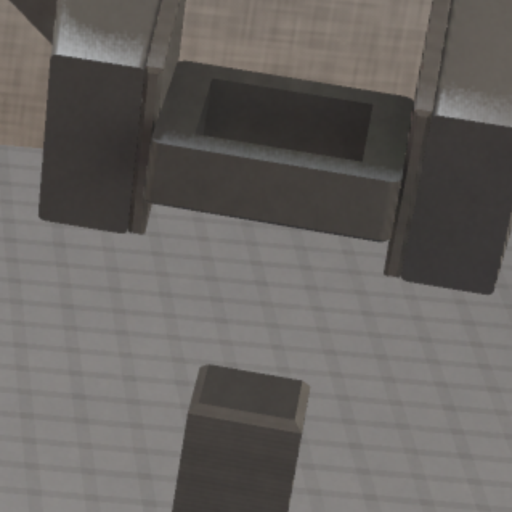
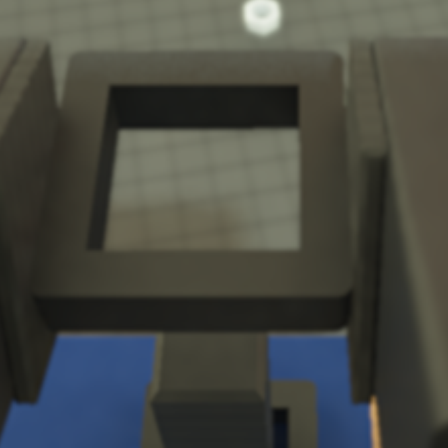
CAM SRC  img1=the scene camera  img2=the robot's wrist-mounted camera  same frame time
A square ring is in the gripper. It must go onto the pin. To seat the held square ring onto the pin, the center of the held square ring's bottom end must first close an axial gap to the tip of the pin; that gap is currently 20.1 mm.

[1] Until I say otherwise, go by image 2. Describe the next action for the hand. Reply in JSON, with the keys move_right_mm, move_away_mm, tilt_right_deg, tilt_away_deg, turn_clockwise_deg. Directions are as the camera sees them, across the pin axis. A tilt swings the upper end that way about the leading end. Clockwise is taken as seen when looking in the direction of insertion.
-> {"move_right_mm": -1.1, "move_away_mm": -1.3, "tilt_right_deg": 0, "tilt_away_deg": 0, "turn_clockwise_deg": 0}
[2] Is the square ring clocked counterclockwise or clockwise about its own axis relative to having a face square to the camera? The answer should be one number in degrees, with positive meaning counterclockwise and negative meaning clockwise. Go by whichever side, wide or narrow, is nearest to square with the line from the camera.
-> -9.3
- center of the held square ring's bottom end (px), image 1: (275, 179)
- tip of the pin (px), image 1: (251, 391)
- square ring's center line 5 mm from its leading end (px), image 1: (284, 123)
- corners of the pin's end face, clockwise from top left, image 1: (208, 364), (302, 380), (294, 420), (198, 403)
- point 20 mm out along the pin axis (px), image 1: (287, 176)
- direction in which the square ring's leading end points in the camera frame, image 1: [-0.09, 0.89, 0.44]
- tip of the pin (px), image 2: (209, 344)
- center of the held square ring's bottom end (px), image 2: (204, 205)
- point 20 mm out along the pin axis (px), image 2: (190, 223)
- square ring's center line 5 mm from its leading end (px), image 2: (199, 165)
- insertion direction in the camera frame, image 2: [0.00, 0.61, 0.80]
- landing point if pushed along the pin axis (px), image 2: (220, 329)
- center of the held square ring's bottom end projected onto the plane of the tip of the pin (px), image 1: (239, 396)
